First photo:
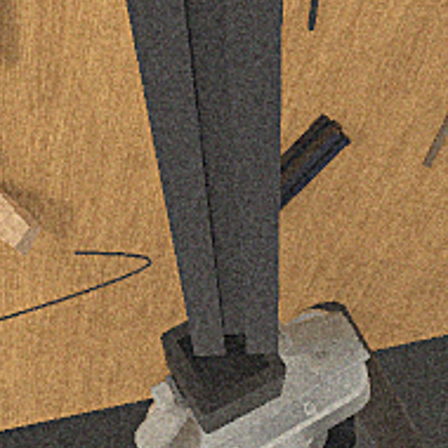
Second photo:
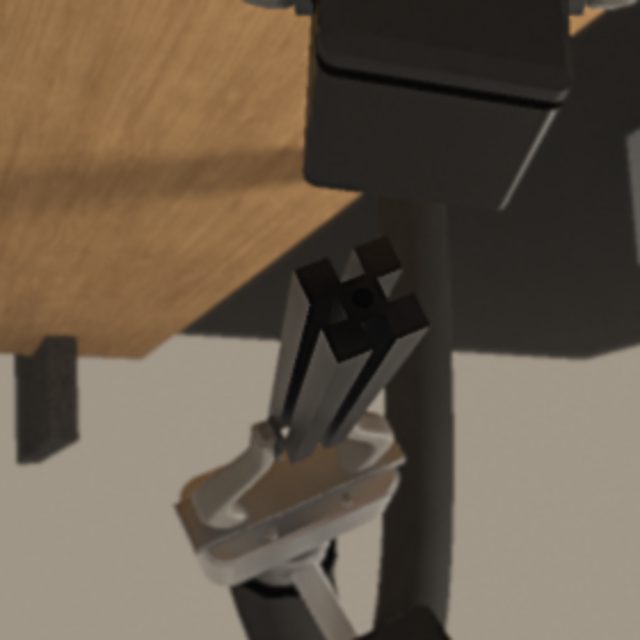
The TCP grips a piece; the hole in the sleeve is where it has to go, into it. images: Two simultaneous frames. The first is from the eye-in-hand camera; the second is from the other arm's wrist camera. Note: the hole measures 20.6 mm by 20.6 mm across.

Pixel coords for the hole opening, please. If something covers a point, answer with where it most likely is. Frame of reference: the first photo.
(223, 353)
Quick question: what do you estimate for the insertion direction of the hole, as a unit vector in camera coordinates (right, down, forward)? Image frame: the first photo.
[0.04, 0.39, 0.92]
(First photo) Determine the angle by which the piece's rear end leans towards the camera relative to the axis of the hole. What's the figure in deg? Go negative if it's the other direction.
-6
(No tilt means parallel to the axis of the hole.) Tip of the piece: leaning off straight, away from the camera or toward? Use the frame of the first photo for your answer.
Toward
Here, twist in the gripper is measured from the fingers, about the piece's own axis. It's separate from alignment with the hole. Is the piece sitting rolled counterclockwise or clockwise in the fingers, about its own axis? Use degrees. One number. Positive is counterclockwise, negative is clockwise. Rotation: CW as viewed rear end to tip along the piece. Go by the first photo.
-1
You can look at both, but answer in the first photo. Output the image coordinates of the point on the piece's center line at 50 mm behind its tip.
(225, 199)
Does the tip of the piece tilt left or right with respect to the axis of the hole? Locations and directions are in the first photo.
Right
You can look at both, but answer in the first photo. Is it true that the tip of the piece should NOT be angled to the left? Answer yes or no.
no
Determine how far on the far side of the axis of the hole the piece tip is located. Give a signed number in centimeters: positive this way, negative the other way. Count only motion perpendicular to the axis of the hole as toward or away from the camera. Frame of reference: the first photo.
-0.6
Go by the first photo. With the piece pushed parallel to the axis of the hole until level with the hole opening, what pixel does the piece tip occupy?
(233, 372)
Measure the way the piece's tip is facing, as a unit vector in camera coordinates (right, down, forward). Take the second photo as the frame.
[0.23, -0.18, -0.96]
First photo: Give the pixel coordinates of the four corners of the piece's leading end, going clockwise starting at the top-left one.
(194, 283), (274, 280), (278, 353), (194, 355)
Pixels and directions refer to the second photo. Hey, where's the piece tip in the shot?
(362, 298)
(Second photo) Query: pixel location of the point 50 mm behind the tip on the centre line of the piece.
(333, 365)
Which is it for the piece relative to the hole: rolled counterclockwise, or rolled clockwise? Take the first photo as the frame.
Clockwise
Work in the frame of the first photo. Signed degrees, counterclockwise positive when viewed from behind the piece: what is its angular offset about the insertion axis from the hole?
-28
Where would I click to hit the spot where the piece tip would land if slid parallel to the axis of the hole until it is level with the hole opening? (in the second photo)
(409, 151)
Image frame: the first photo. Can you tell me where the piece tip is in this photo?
(235, 317)
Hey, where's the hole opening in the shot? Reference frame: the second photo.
(408, 111)
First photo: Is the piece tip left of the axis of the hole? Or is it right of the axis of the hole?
Right
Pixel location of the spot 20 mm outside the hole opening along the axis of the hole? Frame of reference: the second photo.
(384, 192)
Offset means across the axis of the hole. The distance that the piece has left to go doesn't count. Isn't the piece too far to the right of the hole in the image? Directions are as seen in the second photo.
Yes
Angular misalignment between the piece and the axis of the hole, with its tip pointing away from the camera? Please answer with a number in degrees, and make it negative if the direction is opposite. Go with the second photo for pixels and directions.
-7
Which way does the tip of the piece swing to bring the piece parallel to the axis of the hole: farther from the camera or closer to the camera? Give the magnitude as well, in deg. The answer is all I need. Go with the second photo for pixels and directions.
Farther, 7°
